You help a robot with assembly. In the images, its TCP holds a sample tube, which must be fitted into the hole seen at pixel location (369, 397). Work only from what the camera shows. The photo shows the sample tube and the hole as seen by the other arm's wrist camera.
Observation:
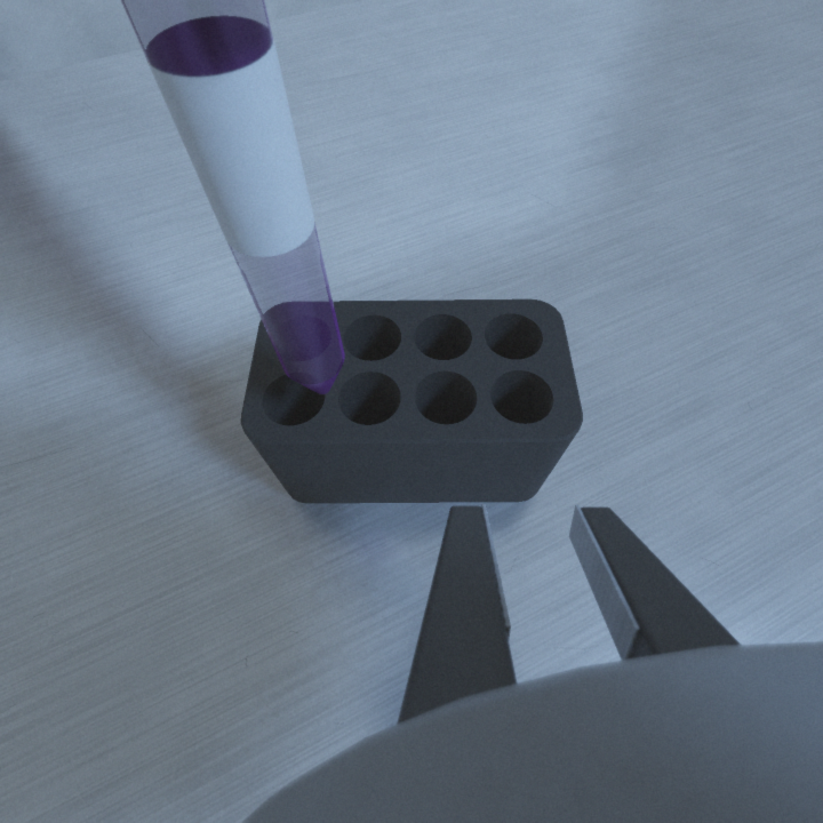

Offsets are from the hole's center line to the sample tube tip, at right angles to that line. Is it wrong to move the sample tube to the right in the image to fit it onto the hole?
No
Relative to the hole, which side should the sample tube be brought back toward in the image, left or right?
Right
